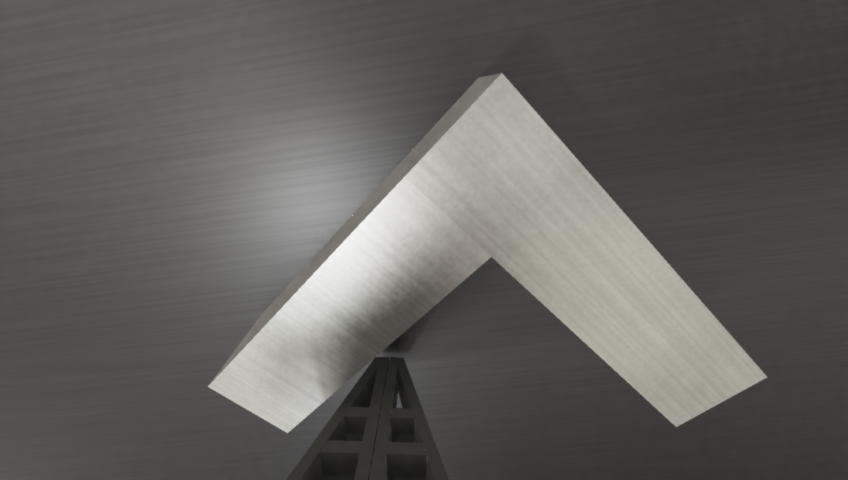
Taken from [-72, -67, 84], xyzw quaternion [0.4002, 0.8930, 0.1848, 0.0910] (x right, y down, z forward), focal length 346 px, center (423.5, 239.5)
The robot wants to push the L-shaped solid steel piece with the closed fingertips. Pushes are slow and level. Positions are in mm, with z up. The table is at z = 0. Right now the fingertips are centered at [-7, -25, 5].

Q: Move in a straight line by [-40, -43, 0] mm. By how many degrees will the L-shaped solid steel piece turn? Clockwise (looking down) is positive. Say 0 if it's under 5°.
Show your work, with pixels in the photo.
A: The push goes from [389, 368] to [356, 172].
In the photo, it goes mostly up.
The center of mass is at [476, 272]. Projected to the push's height, it's at [472, 256].
The push's line passes left of the center of mass.
Pushing up, left of the center of mass, turns it clockwise.
Answer: 45

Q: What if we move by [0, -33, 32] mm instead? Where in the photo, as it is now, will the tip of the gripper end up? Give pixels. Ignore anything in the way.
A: [239, 403]

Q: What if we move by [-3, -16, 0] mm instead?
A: [353, 332]

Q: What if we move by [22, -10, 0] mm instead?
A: [319, 392]
